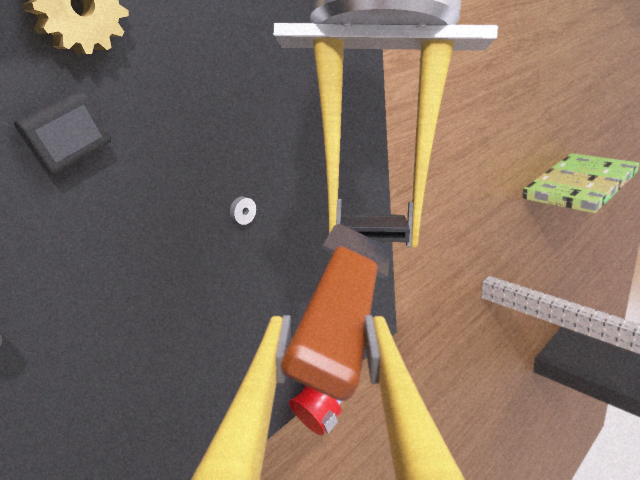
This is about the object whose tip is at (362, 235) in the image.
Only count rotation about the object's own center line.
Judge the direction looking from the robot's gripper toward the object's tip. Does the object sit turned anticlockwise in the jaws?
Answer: no
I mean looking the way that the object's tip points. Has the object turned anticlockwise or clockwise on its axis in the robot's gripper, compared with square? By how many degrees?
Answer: 24° clockwise
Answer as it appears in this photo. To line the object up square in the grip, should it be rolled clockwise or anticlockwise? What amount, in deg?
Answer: 24° anticlockwise
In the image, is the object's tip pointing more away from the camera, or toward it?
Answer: away
